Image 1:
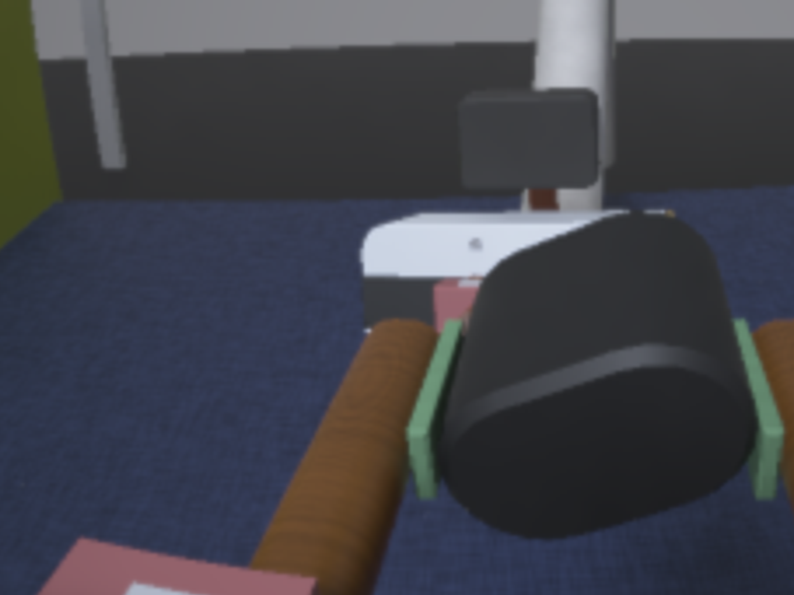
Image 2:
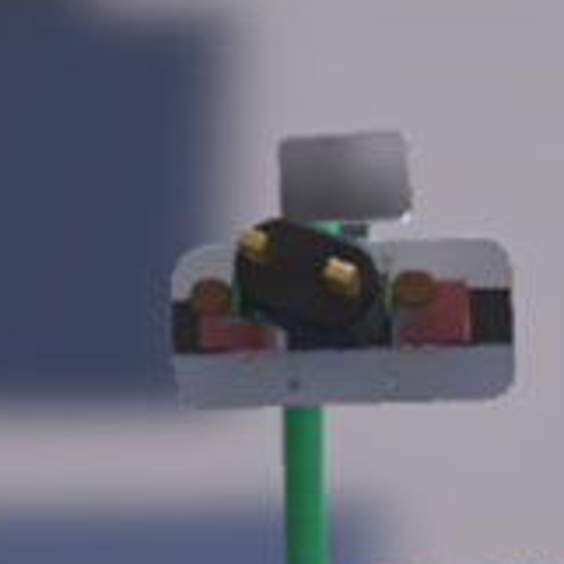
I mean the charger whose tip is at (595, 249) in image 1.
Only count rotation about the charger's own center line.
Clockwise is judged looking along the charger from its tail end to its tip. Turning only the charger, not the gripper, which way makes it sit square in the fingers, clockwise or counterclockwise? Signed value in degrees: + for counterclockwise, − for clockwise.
-23

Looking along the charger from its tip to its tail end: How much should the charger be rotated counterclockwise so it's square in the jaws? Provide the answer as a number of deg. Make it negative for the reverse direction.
+23

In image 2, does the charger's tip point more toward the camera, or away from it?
Toward

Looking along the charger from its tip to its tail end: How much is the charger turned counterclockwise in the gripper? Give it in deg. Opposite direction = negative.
-23
